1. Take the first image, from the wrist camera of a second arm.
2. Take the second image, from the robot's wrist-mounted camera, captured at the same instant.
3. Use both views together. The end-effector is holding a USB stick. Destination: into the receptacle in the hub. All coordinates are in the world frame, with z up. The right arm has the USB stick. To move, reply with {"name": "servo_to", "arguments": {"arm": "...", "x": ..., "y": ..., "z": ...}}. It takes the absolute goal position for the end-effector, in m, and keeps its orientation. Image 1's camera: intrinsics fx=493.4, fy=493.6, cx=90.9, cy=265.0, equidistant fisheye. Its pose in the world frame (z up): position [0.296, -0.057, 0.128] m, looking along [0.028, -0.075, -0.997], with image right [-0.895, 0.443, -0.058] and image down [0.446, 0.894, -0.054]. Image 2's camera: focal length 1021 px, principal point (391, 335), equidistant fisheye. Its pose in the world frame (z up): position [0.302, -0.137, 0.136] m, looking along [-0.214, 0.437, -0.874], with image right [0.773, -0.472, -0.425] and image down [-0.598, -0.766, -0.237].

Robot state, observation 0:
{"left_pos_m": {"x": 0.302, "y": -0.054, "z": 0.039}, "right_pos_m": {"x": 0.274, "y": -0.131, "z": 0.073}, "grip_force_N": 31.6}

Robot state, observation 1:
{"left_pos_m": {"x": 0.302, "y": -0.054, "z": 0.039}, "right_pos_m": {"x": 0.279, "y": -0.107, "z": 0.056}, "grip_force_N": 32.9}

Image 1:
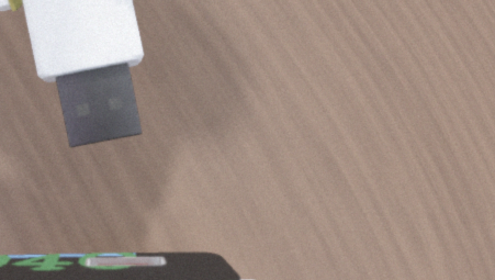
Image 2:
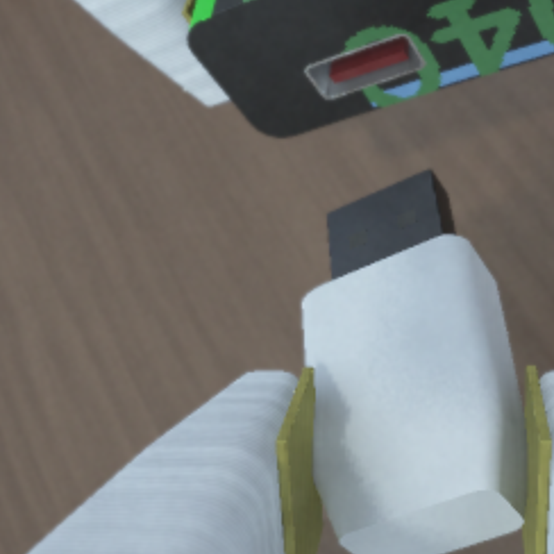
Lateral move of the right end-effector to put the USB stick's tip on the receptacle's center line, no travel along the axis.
{"name": "servo_to", "arguments": {"arm": "right", "x": 0.277, "y": -0.105, "z": 0.058}}

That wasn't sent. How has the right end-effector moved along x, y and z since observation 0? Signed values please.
{"x": 0.005, "y": 0.024, "z": -0.017}

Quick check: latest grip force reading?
32.9 N

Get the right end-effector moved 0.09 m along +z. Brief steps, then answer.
Now at {"x": 0.279, "y": -0.107, "z": 0.056}
Move by {"x": 0.000, "y": 0.000, "z": 0.090}
x: 0.279 + 0.000 = 0.279
y: -0.107 + 0.000 = -0.107
z: 0.056 + 0.090 = 0.146
=> {"name": "servo_to", "arguments": {"arm": "right", "x": 0.279, "y": -0.107, "z": 0.146}}
